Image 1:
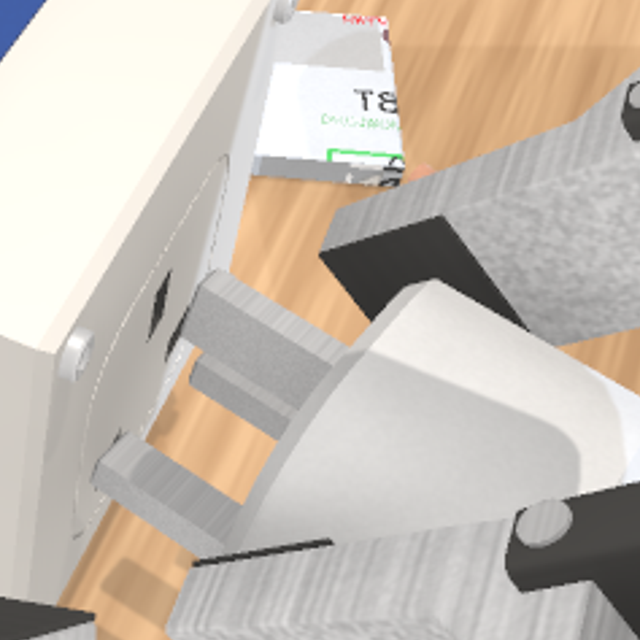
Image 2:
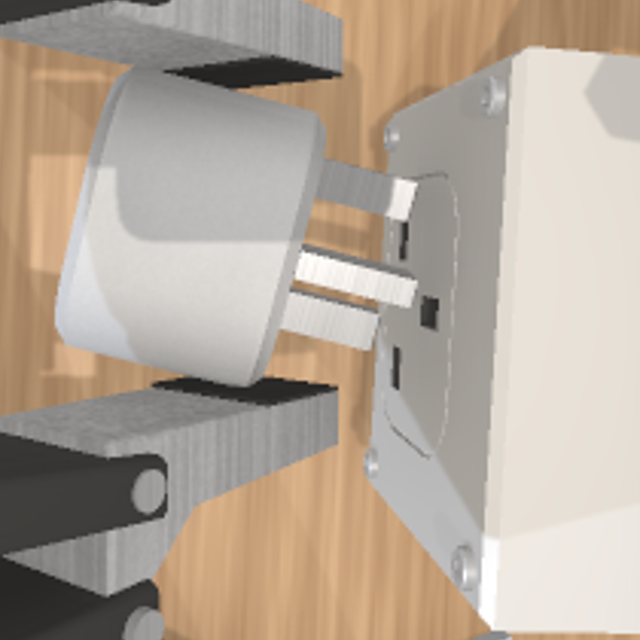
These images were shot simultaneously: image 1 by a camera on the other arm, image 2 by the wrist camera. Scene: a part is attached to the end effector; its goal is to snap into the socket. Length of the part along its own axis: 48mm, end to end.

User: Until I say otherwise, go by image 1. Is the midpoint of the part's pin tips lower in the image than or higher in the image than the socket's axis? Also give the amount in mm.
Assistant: Higher, 0.9 mm
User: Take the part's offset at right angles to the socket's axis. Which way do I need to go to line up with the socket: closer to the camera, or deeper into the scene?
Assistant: Deeper into the scene.
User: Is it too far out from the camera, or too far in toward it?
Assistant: Too far in toward the camera, 9.0 mm.
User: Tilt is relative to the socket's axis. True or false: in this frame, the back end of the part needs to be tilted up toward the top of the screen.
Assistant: True
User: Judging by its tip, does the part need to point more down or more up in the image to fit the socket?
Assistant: down
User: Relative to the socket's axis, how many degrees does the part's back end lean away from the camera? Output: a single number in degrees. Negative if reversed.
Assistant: -4
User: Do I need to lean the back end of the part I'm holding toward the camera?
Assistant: No.
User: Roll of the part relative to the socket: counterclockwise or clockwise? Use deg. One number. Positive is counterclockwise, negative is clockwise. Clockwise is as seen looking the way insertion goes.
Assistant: -10
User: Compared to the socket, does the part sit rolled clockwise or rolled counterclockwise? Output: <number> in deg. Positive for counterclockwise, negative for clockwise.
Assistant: -10
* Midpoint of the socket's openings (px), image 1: [152, 346]
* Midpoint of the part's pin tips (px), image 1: [178, 348]
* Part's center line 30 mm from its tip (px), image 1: [412, 495]
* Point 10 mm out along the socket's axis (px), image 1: [231, 377]
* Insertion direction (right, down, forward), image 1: [-0.89, -0.35, 0.29]
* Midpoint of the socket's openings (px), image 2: [415, 308]
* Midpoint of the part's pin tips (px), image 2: [403, 278]
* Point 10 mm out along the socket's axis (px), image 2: [354, 305]
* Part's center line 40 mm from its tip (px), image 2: [147, 213]
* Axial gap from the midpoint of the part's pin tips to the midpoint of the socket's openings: 4.3 mm
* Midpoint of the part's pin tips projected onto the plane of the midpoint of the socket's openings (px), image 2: [431, 280]
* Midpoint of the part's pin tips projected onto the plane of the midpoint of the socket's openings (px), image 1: [142, 334]
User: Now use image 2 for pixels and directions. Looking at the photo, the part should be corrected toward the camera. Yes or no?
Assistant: No
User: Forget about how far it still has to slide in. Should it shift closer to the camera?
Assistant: No
